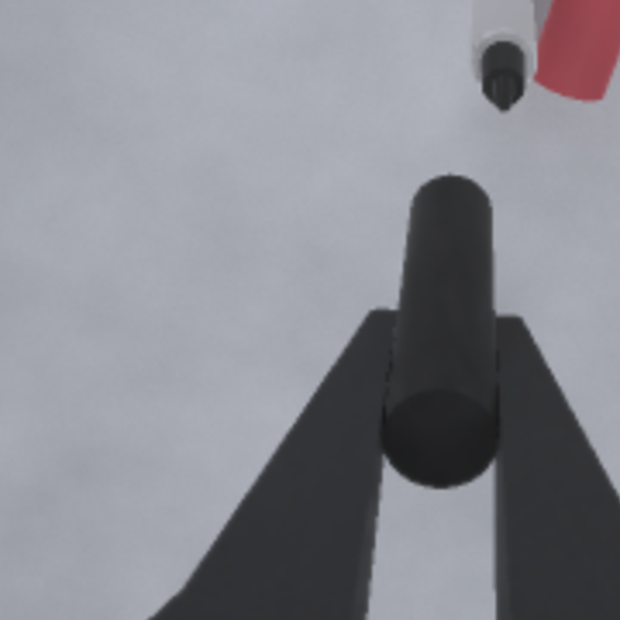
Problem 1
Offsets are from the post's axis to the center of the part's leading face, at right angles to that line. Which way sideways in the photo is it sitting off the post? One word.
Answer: left
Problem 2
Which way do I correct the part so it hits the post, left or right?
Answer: right
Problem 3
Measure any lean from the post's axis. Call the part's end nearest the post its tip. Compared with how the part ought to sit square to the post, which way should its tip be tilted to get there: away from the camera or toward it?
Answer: Toward it
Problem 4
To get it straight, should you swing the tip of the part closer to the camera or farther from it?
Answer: closer
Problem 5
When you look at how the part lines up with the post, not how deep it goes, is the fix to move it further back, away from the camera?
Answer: No
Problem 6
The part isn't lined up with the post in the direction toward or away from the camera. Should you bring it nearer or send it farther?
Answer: Nearer
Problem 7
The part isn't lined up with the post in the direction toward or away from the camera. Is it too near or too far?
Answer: Too far
